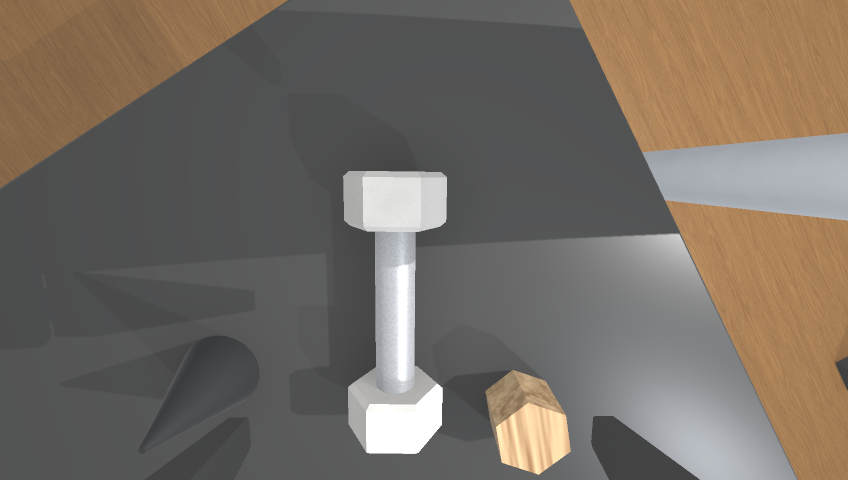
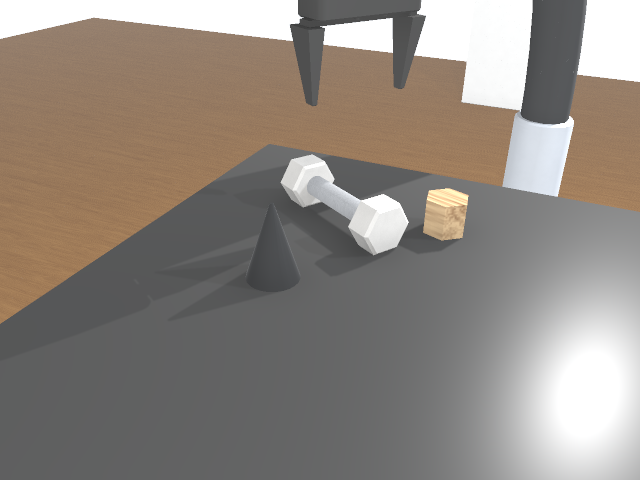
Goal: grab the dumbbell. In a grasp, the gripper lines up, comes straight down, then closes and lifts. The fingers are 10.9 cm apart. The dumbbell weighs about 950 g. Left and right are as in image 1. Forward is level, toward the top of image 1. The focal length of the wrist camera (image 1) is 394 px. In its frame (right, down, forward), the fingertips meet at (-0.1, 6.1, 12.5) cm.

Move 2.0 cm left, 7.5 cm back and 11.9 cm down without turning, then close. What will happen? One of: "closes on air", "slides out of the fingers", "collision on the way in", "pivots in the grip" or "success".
pivots in the grip

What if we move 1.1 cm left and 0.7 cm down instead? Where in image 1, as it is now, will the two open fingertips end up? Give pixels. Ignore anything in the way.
(224, 418) and (550, 417)

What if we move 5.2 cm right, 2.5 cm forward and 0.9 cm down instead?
(413, 343) and (741, 342)

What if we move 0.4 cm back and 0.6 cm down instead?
(258, 430) and (583, 428)
